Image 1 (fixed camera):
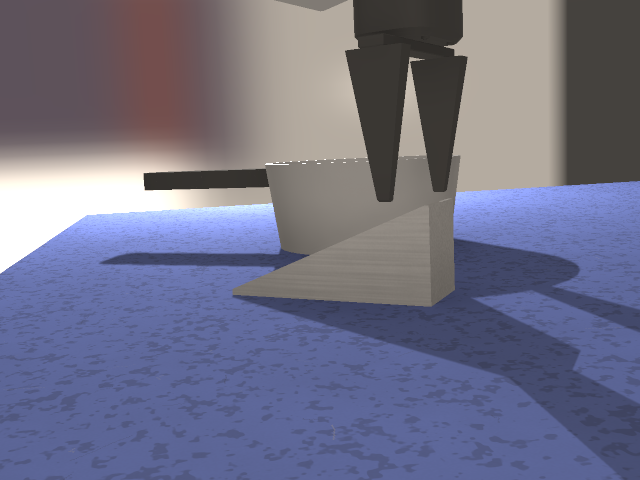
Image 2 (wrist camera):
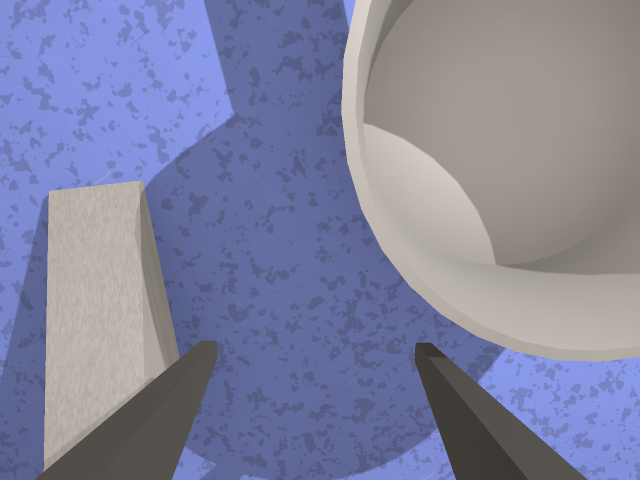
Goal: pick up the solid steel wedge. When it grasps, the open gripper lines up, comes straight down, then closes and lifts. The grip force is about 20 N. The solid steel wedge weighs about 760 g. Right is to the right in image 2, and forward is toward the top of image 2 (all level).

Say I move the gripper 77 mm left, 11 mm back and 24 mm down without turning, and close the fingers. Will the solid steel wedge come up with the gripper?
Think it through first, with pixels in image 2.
Open fingertips: (45, 344) and (211, 345)
Their height above the table: 17 mm
Way in: clear.
The fingers overlap it by 15 mm from their tips.
Width at the pads: 38 mm
Once gripped, the pads press on it about 5° from head-on.
Weight: about 760 g
Center of mass: (115, 351), 4 mm horizontally from the middle of where it's gripped
The pads can hold that.
Answer: Yes.

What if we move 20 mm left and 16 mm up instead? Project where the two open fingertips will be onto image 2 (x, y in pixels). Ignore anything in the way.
(136, 374) and (361, 376)

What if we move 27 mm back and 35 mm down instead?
(240, 366) and (392, 368)

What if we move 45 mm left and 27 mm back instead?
(94, 419) and (284, 421)

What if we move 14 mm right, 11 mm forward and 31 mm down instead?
(267, 287) and (430, 289)

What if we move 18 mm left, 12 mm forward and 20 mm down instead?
(181, 295) and (357, 297)
